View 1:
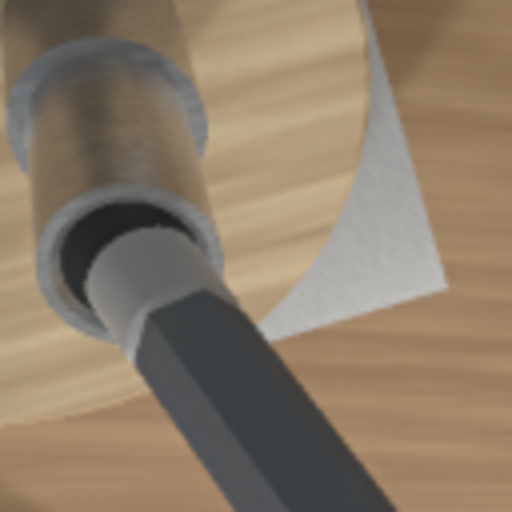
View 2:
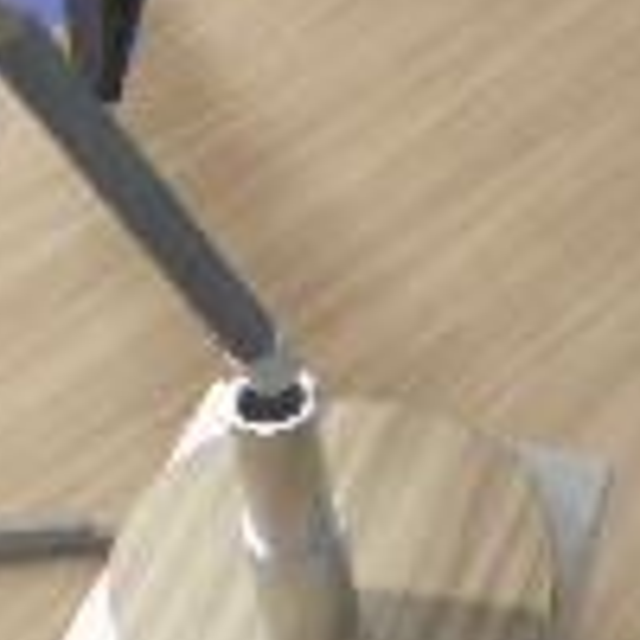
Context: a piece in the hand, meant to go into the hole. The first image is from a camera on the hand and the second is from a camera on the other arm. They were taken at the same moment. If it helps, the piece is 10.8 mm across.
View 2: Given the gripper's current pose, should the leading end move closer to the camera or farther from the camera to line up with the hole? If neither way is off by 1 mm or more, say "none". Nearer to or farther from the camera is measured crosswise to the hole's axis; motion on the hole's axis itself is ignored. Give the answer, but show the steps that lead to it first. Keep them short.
View 2: leading end at [278, 373], hole at [270, 397]
View 1: leading end at [140, 270], hole at [131, 266]
Let g be the gap along the axis, d the offset away from view 2's camera, and s the offset to the right in view 2
s ≈ 2.2 mm
In view 2 it looks 4.1 mm out along the axis: 0.71 g + 0.7 d = 4.1
In view 1 it looks 0.7 mm across the axis (right is positive): -0.76 d - 0.65 s = 0.7
Solving: g = 8.5 mm, d = -2.8 mm
Answer: farther

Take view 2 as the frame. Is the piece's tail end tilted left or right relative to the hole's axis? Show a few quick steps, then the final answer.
Leading end at [278, 373]
50 mm back along its center line: [146, 208]
If it were straight, that would be at [240, 159]
The difference has a component of 101.5 px left
At about 6.04 px/mm, that's 101.5 / 6.04 = 16.8 mm
Its tail end leans asin(16.8 / 50) = 20° that way, so its leading end points right
Answer: left

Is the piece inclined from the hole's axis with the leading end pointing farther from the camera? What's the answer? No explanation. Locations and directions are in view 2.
yes

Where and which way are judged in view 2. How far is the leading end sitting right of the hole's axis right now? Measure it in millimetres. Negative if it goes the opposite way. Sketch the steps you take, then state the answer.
Leading end at [278, 373], hole at [270, 397]
Gap along the axis ≈ 8.5 mm
Pushed straight in, it lands at [284, 406]
Its miss has a component of 12.0 px right
Scale that way ≈ 5.34 px/mm
Offset = 12.0 / 5.34 = 2.2 mm
Answer: +2.2
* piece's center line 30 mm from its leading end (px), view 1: [285, 468]
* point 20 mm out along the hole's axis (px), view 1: [147, 364]
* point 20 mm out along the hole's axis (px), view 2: [256, 320]
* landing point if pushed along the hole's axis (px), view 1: [134, 231]

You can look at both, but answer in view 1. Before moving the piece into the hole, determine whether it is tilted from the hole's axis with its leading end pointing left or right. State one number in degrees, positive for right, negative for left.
-17

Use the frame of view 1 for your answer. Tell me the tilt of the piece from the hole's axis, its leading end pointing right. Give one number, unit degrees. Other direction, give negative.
-17
